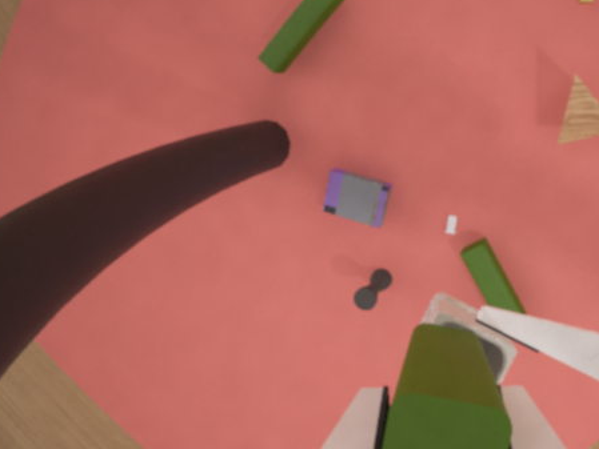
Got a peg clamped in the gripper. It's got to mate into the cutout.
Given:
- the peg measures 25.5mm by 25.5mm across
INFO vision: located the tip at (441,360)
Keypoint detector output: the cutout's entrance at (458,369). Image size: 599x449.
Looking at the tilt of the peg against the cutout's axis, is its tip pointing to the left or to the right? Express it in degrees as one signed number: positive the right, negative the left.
0.0

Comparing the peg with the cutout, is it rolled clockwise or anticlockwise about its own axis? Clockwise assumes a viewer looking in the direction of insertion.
anticlockwise

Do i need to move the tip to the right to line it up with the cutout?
yes

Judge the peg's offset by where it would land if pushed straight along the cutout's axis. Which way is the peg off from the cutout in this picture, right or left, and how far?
Left, 6.2 mm

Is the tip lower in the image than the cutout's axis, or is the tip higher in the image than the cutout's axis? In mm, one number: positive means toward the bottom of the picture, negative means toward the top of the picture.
-3.5

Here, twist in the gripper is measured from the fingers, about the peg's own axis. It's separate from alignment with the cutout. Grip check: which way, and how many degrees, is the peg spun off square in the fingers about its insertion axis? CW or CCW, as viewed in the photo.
CW 11.9°

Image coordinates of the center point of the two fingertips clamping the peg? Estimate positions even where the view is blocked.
(441,399)

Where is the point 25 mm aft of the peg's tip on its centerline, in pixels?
(442,377)

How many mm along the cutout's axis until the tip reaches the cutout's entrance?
Unclear from nearly end-on: about 0 to 18 mm. A look from the side would settle it.

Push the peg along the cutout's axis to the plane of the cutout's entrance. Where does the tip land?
(441,360)

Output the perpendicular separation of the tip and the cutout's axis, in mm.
7.1 mm
